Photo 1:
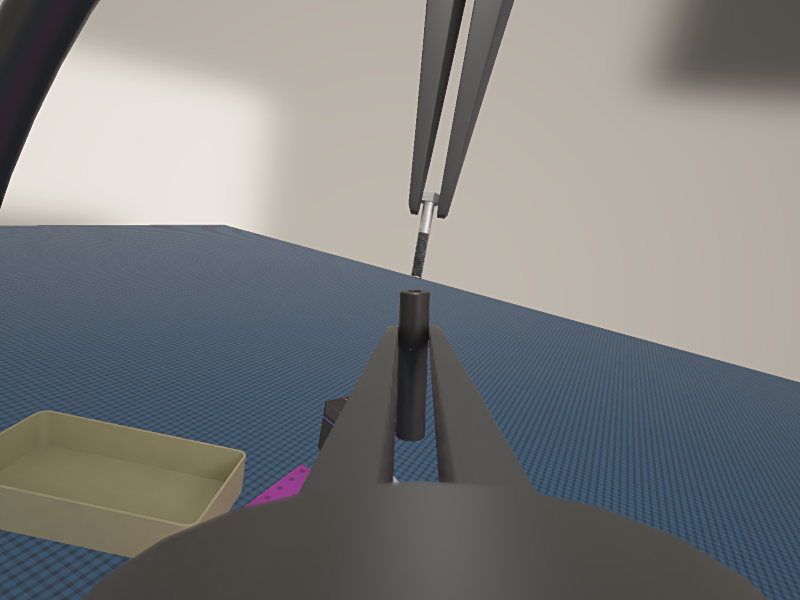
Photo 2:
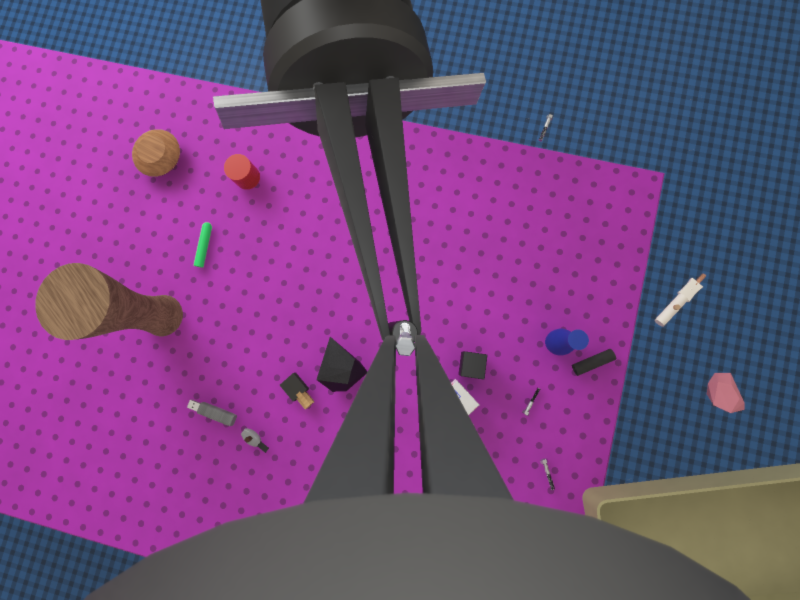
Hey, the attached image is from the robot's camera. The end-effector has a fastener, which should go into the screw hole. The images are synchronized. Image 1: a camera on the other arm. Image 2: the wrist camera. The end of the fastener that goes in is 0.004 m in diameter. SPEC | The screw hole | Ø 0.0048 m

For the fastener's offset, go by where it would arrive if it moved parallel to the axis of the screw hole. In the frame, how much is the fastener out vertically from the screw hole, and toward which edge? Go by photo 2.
2.3 mm, toward the top edge

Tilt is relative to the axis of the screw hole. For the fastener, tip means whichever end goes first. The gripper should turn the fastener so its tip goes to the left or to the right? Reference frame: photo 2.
So the tip goes to the left.

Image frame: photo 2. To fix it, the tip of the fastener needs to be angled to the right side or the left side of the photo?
It needs to be angled to the left side.

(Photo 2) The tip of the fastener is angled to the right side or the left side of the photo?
It is angled to the right side.

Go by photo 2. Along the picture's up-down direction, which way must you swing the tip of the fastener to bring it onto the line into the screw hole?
Downward

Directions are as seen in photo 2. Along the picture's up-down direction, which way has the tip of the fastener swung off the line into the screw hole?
Upward
